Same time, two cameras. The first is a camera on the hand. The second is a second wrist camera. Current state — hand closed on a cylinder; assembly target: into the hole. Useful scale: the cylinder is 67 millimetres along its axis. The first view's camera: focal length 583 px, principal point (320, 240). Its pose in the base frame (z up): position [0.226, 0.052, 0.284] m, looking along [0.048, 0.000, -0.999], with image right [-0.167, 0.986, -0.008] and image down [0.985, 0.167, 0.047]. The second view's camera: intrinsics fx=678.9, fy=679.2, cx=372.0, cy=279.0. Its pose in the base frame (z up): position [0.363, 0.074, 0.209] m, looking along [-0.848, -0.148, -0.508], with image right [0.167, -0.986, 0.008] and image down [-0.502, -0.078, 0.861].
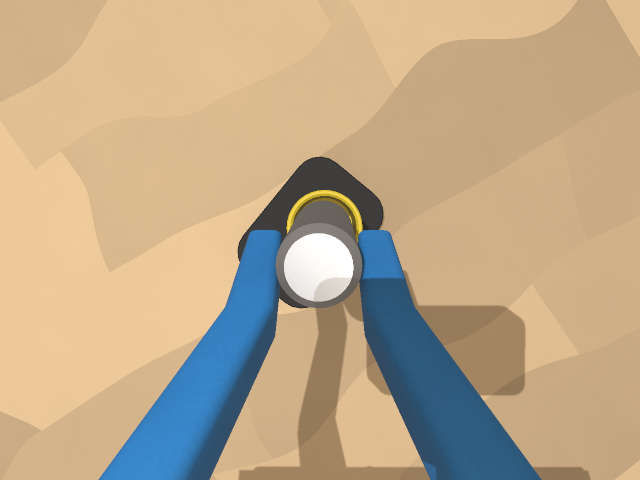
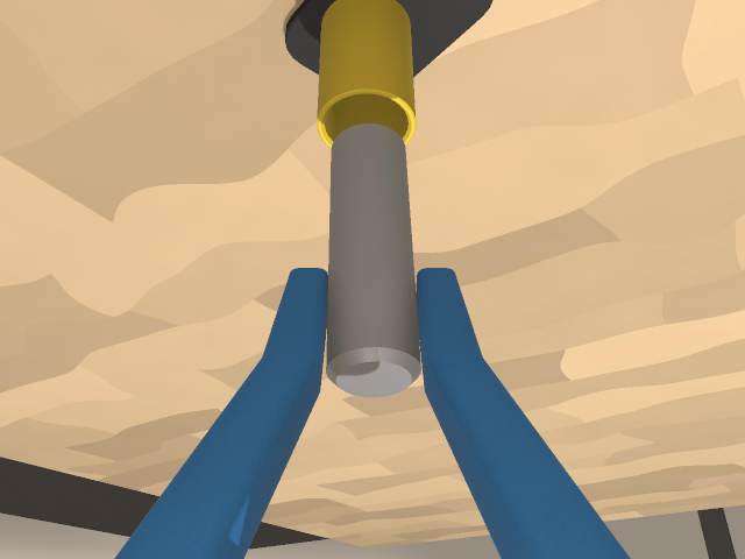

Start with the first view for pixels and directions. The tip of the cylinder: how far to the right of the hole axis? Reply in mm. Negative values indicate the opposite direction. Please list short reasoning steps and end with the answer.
Leading end at (323, 228), hole at (324, 228)
Gap along the axis ≈ 7.0 mm
Pushed straight in, it lands at (323, 228)
Its miss has a component of 1.3 px left
Scale that way ≈ 2.91 px/mm
Offset = 1.3 / 2.91 = 0.4 mm
Answer: -0.4

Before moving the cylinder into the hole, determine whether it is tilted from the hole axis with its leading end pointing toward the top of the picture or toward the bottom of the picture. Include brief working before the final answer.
Leading end at (323, 228)
50 mm back along its center line: (320, 254)
If it were straight, that would be at (322, 234)
The difference has a component of 19.8 px toward the bottom of the picture
At about 4.06 px/mm, that's 19.8 / 4.06 = 4.9 mm
Its back end leans asin(4.9 / 50) = 6° that way, so its leading end points toward the top of the picture
Answer: up

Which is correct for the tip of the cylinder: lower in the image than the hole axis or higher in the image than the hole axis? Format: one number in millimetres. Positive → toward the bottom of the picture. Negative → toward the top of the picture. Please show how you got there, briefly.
Leading end at (323, 228), hole at (324, 228)
Gap along the axis ≈ 7.0 mm
Pushed straight in, it lands at (323, 228)
Its miss has a component of 0.4 px toward the bottom of the picture
Scale that way ≈ 2.91 px/mm
Offset = 0.4 / 2.91 = 0.1 mm
Answer: 0.1

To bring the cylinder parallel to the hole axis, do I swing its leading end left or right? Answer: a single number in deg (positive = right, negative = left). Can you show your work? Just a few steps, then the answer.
Leading end at (323, 228)
50 mm back along its center line: (320, 254)
If it were straight, that would be at (322, 234)
The difference has a component of 2.4 px left
At about 4.06 px/mm, that's 2.4 / 4.06 = 0.6 mm
Its back end leans asin(0.6 / 50) = 1° that way, so its leading end points right
Answer: -1
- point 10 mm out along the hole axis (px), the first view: (324, 228)
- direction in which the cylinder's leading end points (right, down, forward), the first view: [0.02, -0.14, 0.99]
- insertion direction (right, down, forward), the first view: [0.01, -0.05, 1.00]
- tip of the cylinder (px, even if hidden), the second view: (368, 147)
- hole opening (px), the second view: (366, 127)
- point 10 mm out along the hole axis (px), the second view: (366, 156)
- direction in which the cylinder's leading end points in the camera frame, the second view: [-0.02, -0.81, 0.59]
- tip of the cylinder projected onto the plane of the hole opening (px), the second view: (368, 126)
